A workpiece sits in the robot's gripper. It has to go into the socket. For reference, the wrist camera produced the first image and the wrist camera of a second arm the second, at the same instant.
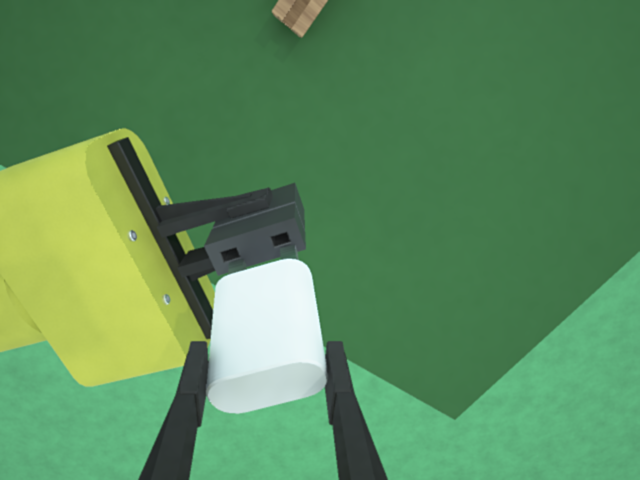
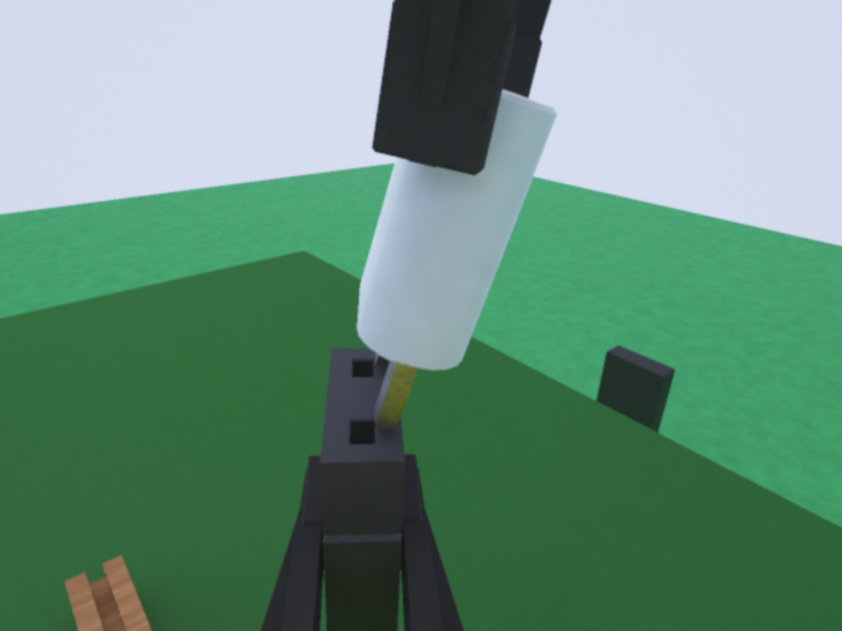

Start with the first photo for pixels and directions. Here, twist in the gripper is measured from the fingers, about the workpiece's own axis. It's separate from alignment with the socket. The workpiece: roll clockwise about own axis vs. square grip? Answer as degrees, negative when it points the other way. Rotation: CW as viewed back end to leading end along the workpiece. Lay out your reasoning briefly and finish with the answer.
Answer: Across its leading end, its midline runs from (230, 265) to (295, 246)
Square in the fingers, that would run from (228, 256) to (297, 255)
So it's rolled about 20° anticlockwise
Answer: -20
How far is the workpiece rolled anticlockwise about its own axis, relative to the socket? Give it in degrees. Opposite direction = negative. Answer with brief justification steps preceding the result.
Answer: Across its leading end, its midline runs from (230, 265) to (295, 246)
Matched to the socket, that would run from (231, 265) to (295, 246)
So it's rolled about 1° clockwise
Answer: -1
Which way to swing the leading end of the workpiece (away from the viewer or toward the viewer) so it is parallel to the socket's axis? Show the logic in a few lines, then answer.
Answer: If it were straight, the workpiece would be seen about 27° from end-on
It's seen about 40° from end-on
Its back end leans 40 - 27 = 13° away from the viewer, so its leading end points toward the viewer
Answer: away
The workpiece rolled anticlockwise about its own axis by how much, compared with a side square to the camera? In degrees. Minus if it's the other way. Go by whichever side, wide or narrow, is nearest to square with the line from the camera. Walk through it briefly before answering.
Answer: Across its leading end, its midline runs from (230, 265) to (295, 246)
Square to the camera, that would run from (228, 257) to (297, 254)
So it's rolled about 18° anticlockwise
Answer: 18
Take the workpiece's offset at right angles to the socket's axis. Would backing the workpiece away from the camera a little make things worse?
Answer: Yes
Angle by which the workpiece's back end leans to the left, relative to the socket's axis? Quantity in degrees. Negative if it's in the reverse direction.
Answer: -7
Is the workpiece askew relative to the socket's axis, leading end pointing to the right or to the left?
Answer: left
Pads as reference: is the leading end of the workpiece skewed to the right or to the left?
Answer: left
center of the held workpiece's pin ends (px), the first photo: (263, 256)
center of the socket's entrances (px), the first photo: (255, 247)
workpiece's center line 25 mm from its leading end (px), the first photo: (264, 300)
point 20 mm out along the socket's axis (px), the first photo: (250, 271)
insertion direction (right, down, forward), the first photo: [-0.02, -0.40, 0.92]
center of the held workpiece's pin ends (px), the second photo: (384, 388)
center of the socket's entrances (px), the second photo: (362, 396)
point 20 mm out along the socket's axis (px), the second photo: (363, 308)
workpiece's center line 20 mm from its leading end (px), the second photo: (411, 304)
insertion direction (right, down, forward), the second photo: [-0.03, 0.90, 0.44]
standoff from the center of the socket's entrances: 0.7 mm
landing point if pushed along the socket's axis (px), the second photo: (383, 390)
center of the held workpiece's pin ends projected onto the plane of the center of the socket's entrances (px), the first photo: (263, 255)
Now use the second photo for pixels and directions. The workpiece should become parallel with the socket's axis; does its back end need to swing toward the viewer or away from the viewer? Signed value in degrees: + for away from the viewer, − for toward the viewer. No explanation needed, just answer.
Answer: -1
